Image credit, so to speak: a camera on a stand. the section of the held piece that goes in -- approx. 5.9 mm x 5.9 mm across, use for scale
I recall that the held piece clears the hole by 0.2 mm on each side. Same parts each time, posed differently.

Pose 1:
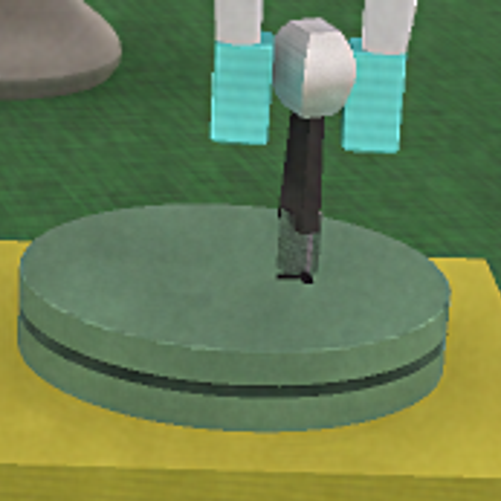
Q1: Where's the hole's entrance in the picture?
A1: (294,276)
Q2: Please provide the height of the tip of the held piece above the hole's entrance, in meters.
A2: 0.0014 m

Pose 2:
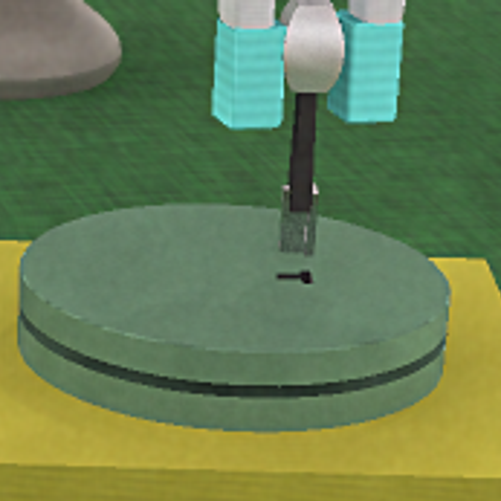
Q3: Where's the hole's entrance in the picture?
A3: (294,276)
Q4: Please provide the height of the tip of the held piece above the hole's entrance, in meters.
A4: 0.0048 m

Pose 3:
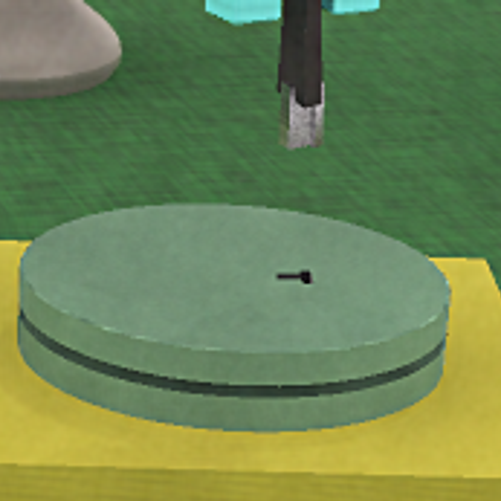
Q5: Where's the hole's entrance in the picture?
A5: (294,276)
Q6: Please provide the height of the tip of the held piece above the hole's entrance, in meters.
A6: 0.0250 m

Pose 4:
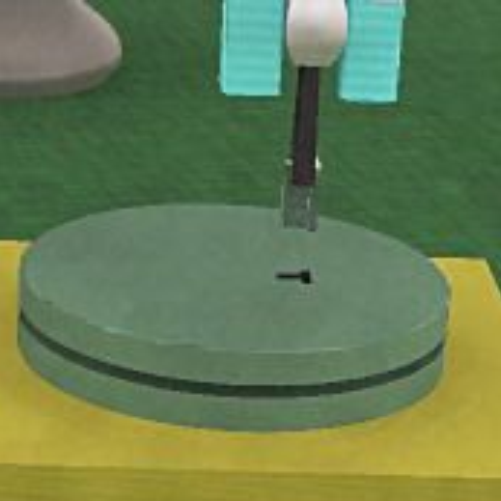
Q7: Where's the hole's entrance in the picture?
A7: (294,276)
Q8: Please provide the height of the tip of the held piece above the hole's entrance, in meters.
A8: 0.0095 m

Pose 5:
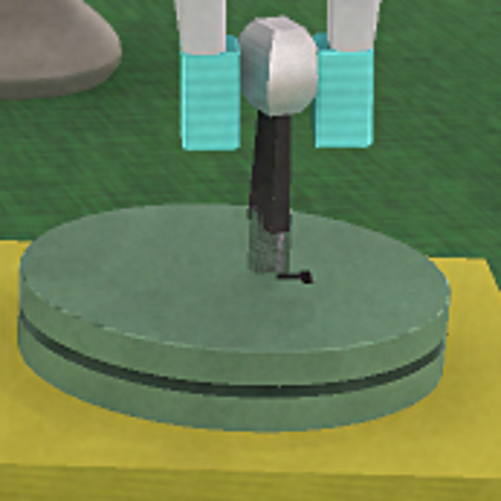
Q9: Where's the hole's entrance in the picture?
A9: (294,276)
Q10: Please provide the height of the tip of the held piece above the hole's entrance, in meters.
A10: 0.0011 m

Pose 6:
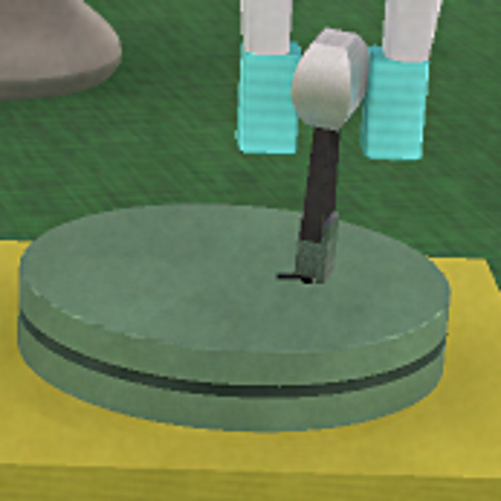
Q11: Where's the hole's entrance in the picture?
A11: (294,276)
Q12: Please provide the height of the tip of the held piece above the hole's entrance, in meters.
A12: 0.0006 m

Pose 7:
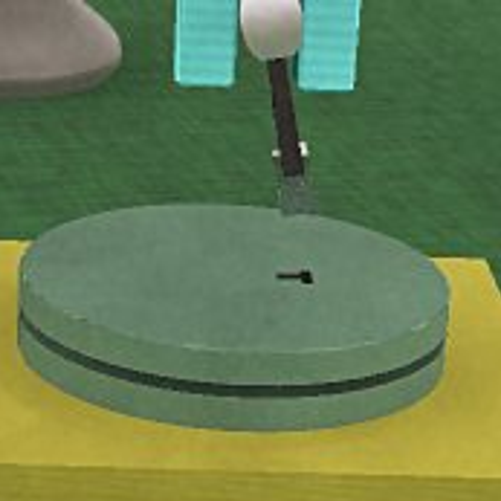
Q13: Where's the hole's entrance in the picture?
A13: (294,276)
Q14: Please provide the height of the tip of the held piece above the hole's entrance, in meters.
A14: 0.0120 m
